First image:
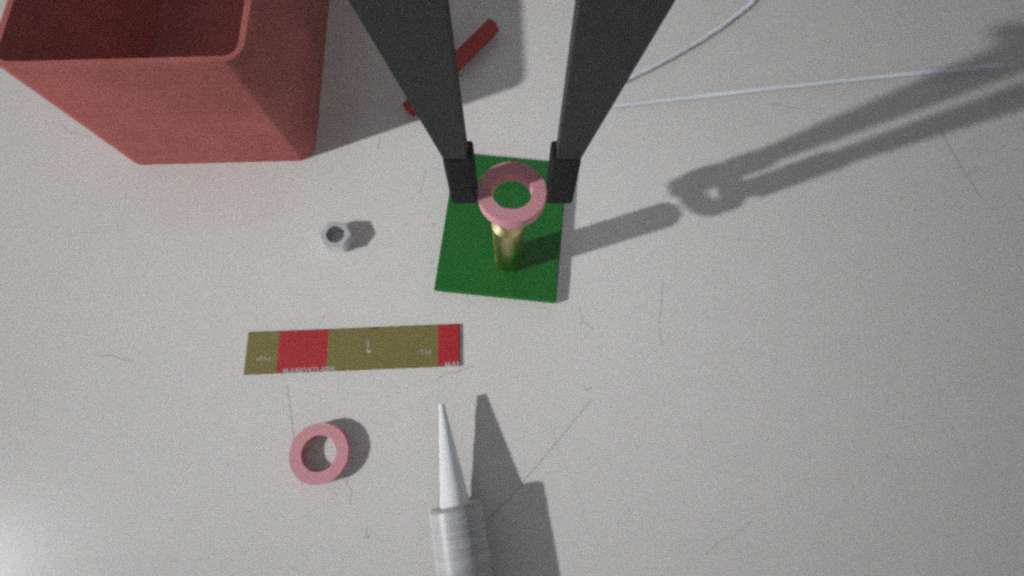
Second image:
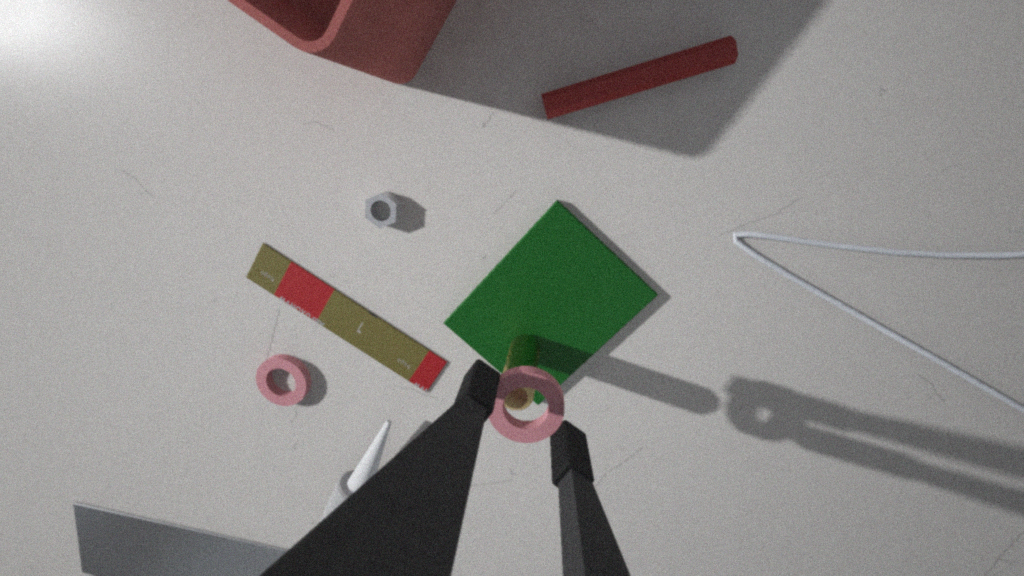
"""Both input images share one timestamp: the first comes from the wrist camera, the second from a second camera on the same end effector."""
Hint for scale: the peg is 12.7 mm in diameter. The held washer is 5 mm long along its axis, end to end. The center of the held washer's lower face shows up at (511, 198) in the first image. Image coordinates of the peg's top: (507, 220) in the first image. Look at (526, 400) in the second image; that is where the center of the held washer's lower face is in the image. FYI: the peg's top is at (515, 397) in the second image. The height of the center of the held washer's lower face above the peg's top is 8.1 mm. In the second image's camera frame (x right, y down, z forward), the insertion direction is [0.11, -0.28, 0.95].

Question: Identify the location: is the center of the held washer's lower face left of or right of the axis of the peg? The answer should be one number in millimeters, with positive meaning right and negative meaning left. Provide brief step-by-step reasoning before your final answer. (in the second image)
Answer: Leading end at (526, 400), peg at (515, 397)
Gap along the axis ≈ 8.1 mm
Pushed straight on, it lands at (527, 388)
Its miss has a component of 11.1 px right
Scale that way ≈ 2.91 px/mm
Offset = 11.1 / 2.91 = 3.8 mm
Final answer: 3.8

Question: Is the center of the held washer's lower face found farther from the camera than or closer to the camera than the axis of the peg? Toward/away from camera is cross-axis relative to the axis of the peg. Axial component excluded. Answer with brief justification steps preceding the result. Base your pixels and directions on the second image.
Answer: The second image: leading end at (526, 400), peg at (515, 397)
The first image: leading end at (511, 198), peg at (507, 220)
Let g be the gap along the axis, d the offset away from the second image's camera, and s the offset to the right in the second image
s ≈ 3.8 mm
In the second image it looks 0.3 mm out along the axis: 0.49 g + 0.87 d - 0.02 s = 0.3
In the first image it looks 8.2 mm out along the axis: 0.41 g - 0.82 d + 0.4 s = 8.2
Solving: g = 8.1 mm, d = -4.1 mm
Final answer: Closer

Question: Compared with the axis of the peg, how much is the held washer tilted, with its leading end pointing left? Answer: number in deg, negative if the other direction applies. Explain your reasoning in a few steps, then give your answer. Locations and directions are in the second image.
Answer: Leading end at (526, 400)
10 mm back along its center line: (524, 416)
If it were straight, that would be at (523, 416)
The difference has a component of 1.0 px right
At about 3.26 px/mm, that's 1.0 / 3.26 = 0.3 mm
Its rear end leans asin(0.3 / 10) = 2° that way, so its leading end points left
Final answer: 2
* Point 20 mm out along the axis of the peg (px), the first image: (507, 196)
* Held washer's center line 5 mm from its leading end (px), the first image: (512, 191)
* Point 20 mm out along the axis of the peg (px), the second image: (508, 429)
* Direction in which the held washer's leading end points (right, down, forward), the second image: [0.07, -0.25, 0.96]
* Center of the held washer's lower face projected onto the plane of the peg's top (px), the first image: (511, 207)
